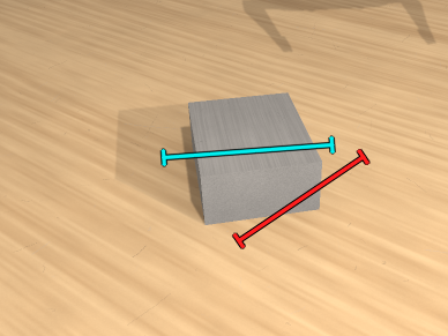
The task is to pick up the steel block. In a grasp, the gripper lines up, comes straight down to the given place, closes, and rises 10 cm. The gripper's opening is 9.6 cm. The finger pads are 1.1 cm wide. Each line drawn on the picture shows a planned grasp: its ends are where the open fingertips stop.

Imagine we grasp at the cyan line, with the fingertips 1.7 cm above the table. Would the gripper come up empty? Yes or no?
No
